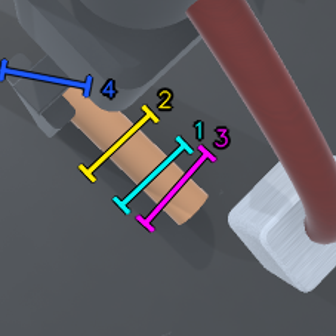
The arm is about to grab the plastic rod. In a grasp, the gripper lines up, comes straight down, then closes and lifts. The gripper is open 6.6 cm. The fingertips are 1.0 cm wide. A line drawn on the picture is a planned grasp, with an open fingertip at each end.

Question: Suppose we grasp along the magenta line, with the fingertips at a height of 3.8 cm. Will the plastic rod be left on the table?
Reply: Yes.
